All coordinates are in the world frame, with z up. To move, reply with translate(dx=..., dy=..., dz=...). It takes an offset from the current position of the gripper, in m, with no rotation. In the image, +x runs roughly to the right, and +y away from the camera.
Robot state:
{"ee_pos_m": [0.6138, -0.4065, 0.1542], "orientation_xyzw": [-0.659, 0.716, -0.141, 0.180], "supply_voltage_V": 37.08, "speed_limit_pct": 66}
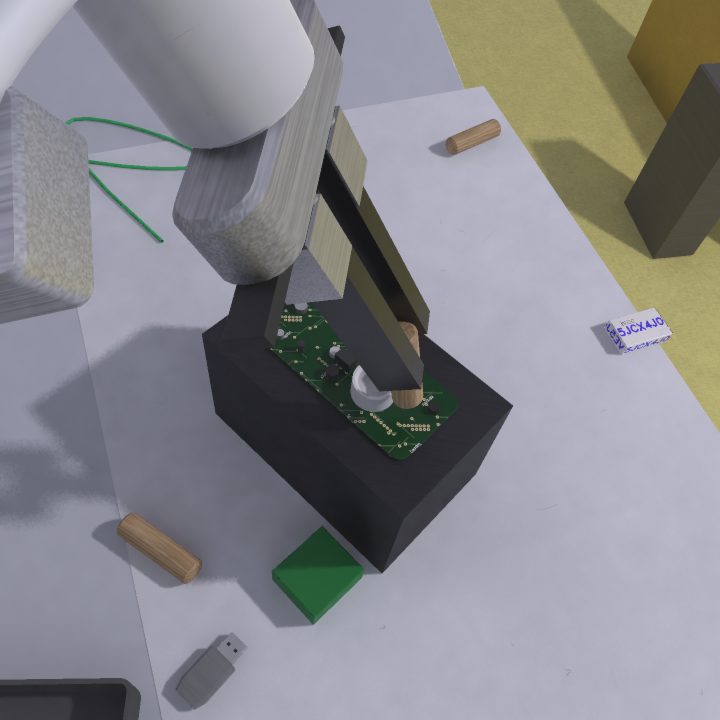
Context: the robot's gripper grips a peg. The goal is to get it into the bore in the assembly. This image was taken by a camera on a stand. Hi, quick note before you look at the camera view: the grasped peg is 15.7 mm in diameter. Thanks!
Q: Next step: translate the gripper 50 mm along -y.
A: translate(dx=0.0000, dy=-0.0500, dz=0.0000)
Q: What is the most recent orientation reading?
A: [-0.659, 0.716, -0.141, 0.180]
